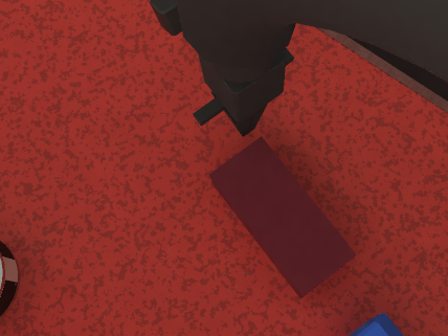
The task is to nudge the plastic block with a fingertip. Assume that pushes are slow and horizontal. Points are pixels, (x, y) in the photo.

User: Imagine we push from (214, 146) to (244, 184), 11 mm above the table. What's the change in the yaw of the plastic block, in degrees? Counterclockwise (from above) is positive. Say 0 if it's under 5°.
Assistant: 0
